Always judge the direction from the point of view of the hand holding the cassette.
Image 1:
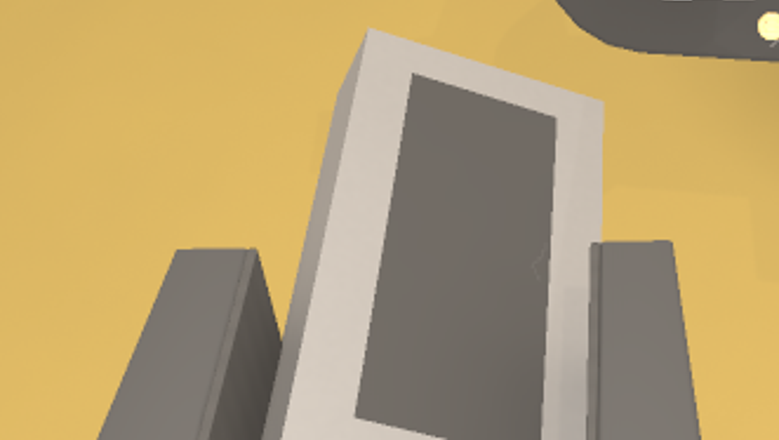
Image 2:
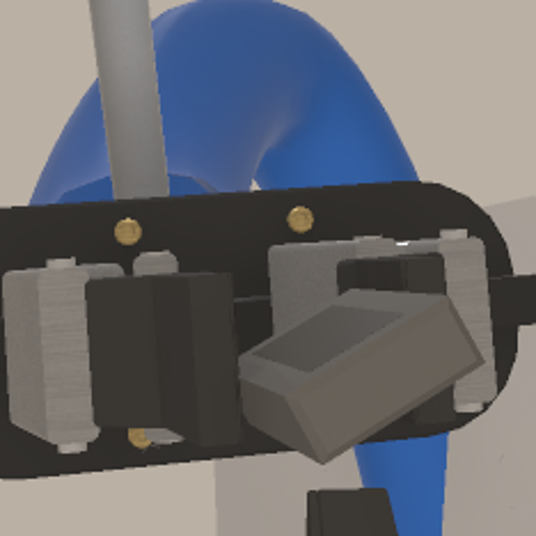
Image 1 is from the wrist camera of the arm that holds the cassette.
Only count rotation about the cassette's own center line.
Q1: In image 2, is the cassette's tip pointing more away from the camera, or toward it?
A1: toward
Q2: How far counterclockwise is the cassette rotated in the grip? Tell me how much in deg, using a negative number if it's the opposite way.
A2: -25.4
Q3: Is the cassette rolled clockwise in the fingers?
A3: yes
